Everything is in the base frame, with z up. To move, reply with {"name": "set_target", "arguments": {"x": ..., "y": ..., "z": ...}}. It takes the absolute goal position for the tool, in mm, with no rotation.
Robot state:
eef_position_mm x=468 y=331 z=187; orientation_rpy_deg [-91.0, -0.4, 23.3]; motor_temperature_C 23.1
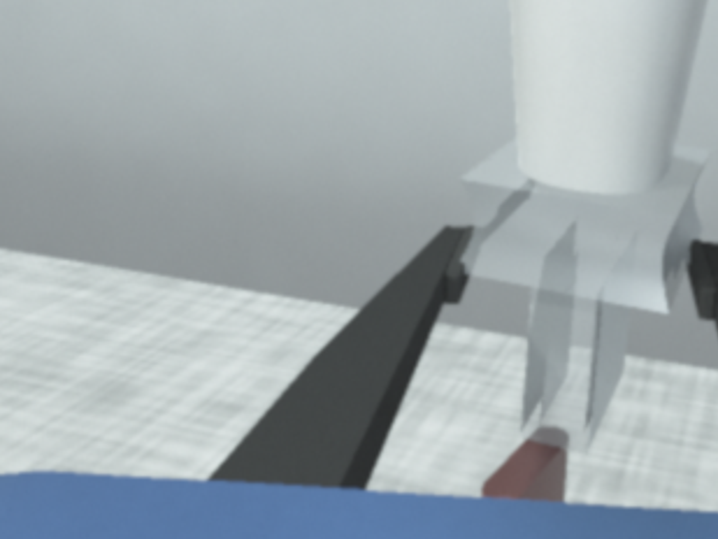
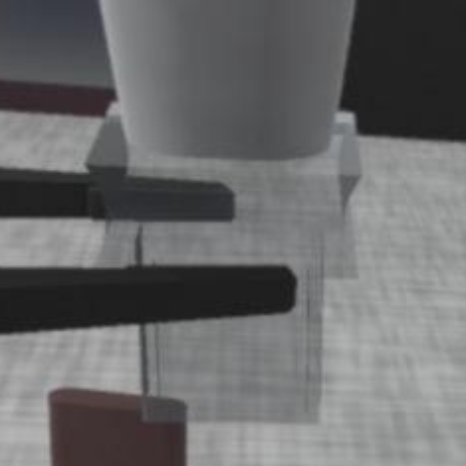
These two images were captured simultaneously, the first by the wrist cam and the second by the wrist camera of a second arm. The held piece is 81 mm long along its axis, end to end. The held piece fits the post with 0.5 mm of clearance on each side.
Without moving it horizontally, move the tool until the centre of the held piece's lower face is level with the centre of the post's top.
{"name": "set_target", "arguments": {"x": 468, "y": 331, "z": 186}}
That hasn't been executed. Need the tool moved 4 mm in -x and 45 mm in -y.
{"name": "set_target", "arguments": {"x": 464, "y": 286, "z": 187}}
